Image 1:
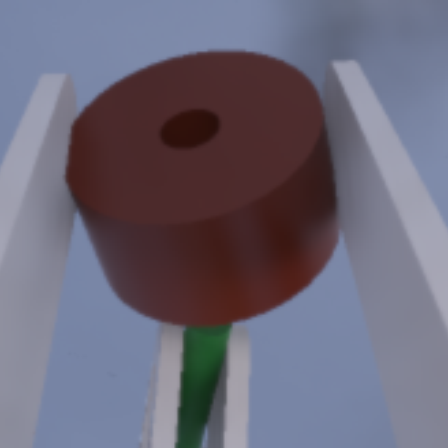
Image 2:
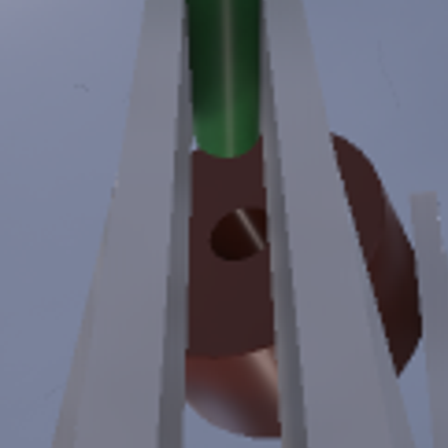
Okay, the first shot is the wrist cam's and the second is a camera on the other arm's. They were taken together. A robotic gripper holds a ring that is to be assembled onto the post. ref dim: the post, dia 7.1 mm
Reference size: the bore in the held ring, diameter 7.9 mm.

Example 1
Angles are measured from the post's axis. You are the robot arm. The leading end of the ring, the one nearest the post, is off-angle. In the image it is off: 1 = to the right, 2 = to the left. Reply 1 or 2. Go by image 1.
1
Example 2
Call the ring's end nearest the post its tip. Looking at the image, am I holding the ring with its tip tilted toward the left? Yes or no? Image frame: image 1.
No
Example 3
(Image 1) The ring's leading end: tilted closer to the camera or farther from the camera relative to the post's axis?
farther
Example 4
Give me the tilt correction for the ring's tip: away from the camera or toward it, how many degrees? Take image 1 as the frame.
Toward the camera, 9°
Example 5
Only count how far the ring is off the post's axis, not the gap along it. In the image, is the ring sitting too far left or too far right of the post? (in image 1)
Left
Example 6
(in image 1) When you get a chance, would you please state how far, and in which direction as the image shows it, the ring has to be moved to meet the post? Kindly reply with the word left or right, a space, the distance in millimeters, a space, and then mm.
right 1.3 mm
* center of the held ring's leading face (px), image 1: (219, 232)
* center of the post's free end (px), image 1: (209, 319)
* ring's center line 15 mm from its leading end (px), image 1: (196, 153)
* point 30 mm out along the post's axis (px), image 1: (244, 161)
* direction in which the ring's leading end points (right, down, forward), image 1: [0.24, 0.84, 0.49]
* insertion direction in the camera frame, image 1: [-0.12, 0.89, 0.43]
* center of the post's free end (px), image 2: (226, 131)
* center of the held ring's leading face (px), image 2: (241, 233)
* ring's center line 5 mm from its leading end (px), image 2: (256, 257)
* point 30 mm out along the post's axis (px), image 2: (229, 280)
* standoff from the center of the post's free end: 18.1 mm
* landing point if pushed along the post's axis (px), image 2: (241, 138)
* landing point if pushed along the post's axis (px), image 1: (200, 323)
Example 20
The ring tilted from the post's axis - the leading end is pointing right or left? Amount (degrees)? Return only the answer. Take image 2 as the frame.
left, 21°
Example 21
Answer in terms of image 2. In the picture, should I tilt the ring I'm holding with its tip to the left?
No
